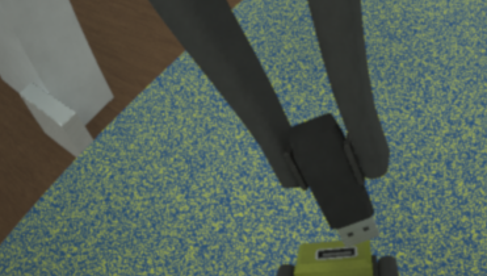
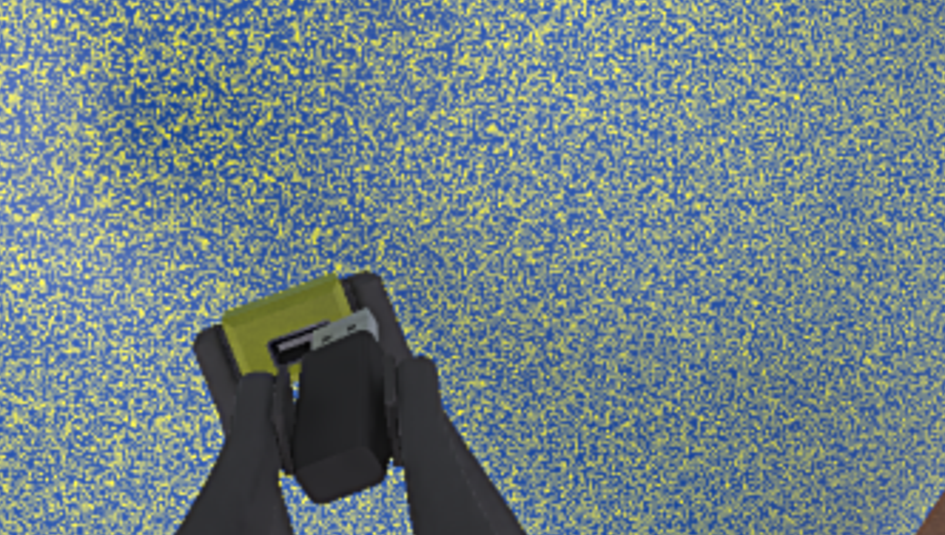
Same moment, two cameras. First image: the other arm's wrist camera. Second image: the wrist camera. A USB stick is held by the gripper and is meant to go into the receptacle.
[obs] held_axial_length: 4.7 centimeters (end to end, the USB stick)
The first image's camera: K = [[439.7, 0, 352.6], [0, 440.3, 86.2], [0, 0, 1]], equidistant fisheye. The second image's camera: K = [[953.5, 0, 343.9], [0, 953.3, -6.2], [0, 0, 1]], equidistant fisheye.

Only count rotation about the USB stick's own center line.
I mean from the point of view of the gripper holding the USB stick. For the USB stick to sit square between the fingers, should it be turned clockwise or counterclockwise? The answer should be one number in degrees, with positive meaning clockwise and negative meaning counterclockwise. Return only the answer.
20.1
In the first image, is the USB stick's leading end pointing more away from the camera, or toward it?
Away
